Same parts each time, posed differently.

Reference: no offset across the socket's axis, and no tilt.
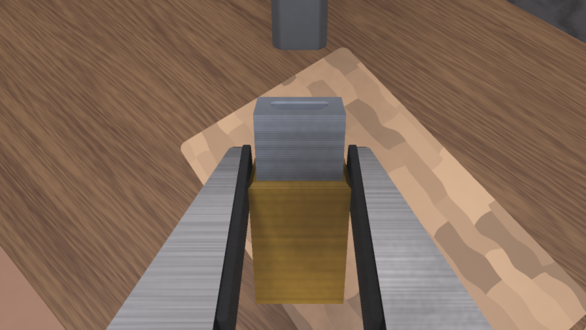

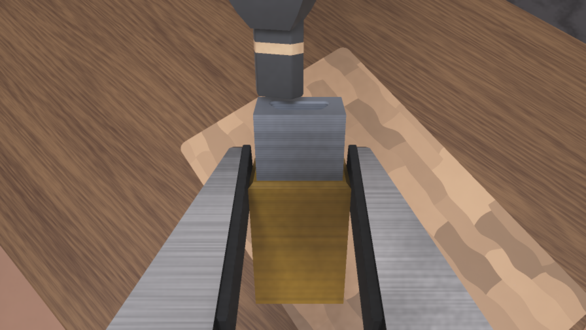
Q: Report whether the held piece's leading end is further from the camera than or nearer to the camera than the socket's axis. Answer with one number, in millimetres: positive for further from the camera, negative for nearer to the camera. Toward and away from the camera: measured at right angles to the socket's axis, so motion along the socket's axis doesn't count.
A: 1.8
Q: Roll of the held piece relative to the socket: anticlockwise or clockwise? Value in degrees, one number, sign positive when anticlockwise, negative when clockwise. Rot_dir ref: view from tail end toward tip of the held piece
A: -19
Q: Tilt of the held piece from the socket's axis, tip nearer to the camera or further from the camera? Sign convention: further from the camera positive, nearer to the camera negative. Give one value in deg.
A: -1
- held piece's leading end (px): (277, 95)
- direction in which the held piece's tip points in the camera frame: [0.00, 0.89, 0.46]

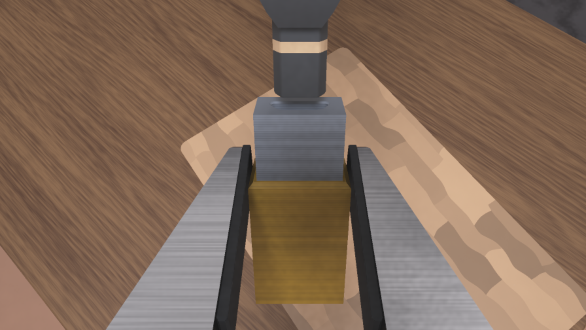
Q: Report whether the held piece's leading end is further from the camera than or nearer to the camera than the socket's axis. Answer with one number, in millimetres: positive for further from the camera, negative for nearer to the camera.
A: -0.1
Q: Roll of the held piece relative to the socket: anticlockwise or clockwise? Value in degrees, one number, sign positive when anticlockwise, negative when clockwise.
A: 0
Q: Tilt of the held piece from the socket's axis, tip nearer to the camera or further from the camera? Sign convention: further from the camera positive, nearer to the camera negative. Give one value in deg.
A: 0
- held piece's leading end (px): (300, 95)
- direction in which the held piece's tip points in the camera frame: [0.00, 0.88, 0.47]

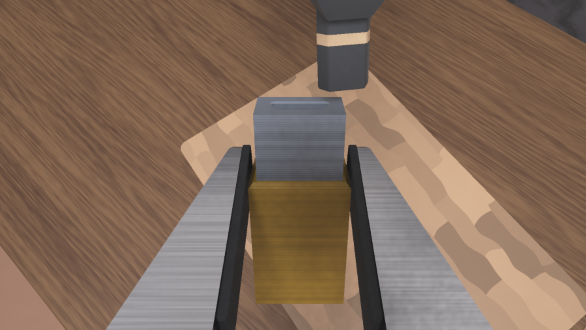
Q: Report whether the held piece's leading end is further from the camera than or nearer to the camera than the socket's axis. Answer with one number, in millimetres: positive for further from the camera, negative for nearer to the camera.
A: 0.7
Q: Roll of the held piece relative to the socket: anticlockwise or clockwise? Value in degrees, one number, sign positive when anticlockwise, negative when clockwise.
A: 10
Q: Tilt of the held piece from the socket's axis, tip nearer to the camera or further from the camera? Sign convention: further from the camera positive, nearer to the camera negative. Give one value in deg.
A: 0
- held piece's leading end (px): (344, 88)
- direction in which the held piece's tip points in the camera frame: [0.04, 0.88, 0.47]

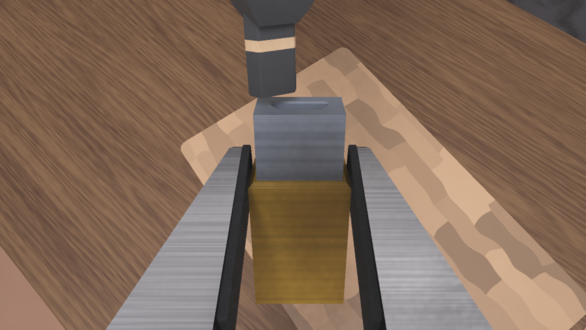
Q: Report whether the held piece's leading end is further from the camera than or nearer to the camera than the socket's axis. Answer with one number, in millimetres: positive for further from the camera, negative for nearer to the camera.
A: -0.2
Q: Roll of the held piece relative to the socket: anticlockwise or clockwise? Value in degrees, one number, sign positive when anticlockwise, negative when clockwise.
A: 28
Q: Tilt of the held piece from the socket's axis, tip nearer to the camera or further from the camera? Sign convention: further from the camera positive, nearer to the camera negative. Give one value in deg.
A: 0
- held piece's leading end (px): (276, 93)
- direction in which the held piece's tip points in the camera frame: [0.02, 0.88, 0.47]

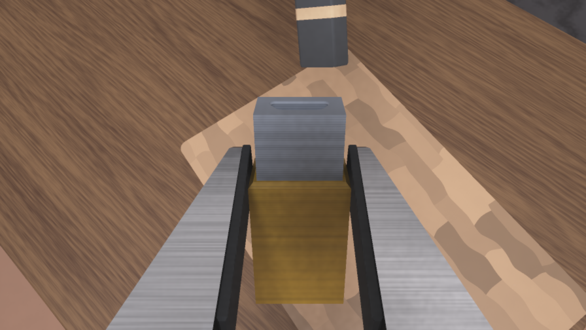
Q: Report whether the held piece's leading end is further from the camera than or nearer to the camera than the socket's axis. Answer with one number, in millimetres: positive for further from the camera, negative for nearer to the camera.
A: 0.2
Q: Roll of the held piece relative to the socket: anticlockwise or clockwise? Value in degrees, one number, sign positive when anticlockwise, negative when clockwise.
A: -29
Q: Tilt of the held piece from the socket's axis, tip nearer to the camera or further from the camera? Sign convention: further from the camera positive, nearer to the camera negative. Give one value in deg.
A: -7
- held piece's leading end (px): (320, 66)
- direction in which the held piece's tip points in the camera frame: [0.09, 0.93, 0.36]

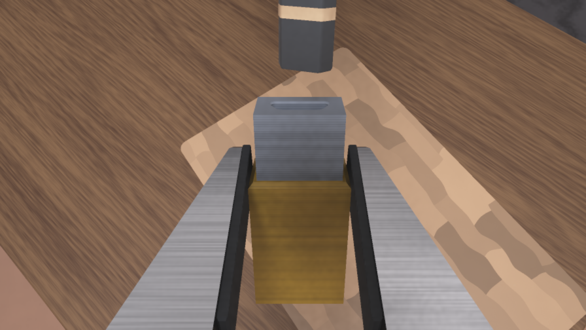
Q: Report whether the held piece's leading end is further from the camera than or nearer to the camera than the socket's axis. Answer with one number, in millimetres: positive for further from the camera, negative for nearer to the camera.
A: -4.7
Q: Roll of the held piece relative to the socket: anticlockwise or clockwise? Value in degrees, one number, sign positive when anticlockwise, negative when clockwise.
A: -20
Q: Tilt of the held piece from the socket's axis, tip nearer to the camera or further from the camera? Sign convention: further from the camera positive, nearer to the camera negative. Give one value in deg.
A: 0
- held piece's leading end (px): (302, 69)
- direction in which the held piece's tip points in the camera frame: [-0.02, 0.88, 0.48]

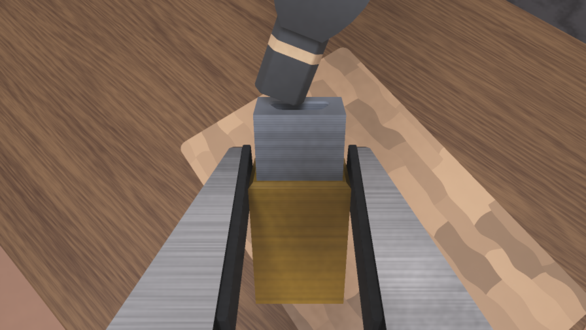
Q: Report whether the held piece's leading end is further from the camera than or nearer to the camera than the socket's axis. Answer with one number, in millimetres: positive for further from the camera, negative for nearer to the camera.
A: -0.8
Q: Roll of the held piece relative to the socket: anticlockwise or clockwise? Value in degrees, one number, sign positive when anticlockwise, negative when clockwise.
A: -2
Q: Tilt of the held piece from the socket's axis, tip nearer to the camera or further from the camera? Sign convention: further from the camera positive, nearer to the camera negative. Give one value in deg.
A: 2
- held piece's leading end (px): (278, 97)
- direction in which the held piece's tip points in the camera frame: [-0.35, 0.81, 0.47]
